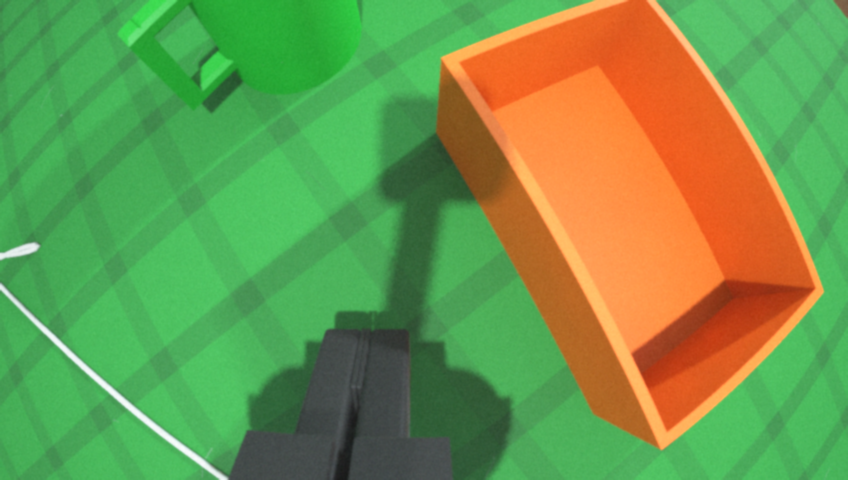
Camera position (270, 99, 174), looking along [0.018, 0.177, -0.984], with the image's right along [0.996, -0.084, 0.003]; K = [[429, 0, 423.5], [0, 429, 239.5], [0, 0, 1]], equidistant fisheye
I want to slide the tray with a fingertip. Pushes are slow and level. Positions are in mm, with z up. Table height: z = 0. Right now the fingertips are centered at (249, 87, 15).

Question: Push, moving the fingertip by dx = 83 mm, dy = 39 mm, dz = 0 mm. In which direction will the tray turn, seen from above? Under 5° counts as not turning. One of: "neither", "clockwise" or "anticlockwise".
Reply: neither
